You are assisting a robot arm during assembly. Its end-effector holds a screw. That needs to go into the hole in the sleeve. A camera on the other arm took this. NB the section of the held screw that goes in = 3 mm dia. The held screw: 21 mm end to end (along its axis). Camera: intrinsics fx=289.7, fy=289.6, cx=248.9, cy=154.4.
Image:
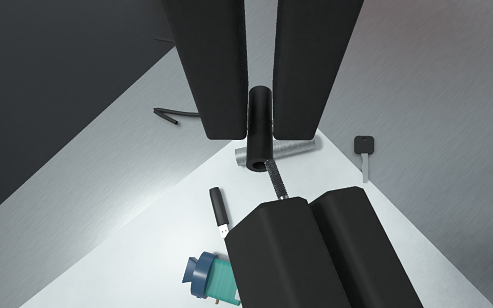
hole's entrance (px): (259, 165)
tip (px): (269, 161)
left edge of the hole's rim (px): (252, 165)
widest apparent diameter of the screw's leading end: 11 px
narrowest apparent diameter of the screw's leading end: 4 px
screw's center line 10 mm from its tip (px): (282, 194)
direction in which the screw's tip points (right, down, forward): [-0.30, -0.86, 0.41]
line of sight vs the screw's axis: 68°
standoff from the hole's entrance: 1 mm
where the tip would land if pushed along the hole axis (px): (269, 156)

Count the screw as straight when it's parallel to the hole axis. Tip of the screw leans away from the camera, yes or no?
No

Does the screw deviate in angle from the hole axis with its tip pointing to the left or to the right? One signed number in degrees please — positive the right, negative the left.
-19

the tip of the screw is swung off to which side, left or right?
left

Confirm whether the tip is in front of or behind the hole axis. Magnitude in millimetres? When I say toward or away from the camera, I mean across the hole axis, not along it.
in front, 5 mm
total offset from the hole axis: 6 mm
